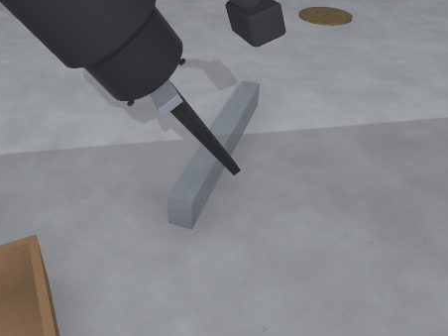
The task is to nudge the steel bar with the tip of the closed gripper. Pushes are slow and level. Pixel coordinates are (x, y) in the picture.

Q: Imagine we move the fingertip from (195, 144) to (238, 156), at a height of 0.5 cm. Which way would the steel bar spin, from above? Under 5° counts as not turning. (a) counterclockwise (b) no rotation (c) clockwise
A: a
